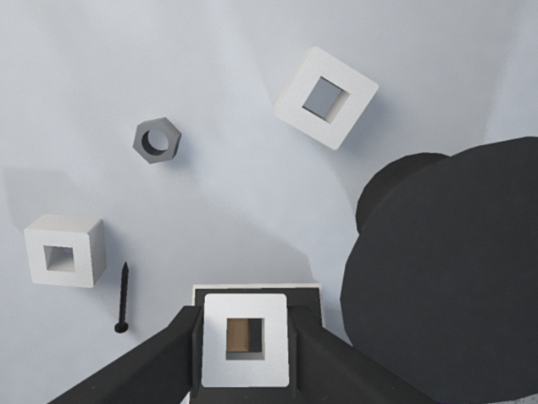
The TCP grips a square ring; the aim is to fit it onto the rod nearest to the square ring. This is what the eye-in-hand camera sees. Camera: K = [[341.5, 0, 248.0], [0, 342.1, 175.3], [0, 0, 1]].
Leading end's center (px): [244, 333]
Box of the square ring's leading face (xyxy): [205, 293, 283, 376]
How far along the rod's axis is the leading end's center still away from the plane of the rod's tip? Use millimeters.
Can't tell exactly from nearly end-on: about 0 to 15 mm. A side view would settle it.
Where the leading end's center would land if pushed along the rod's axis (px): [245, 333]
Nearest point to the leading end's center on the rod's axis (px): [231, 334]
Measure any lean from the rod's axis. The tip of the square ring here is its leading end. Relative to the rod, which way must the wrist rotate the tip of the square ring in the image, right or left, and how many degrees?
Right, 4 degrees
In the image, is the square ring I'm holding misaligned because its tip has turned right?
No
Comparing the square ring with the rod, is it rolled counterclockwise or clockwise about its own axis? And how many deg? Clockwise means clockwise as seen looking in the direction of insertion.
Clockwise, 1 degree
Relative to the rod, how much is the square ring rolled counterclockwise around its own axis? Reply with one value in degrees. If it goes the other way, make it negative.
-1
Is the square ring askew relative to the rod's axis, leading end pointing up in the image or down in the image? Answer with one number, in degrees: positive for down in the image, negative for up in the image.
-6
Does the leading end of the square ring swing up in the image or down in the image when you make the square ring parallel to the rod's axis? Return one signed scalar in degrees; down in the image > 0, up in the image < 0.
6
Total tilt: 7 degrees
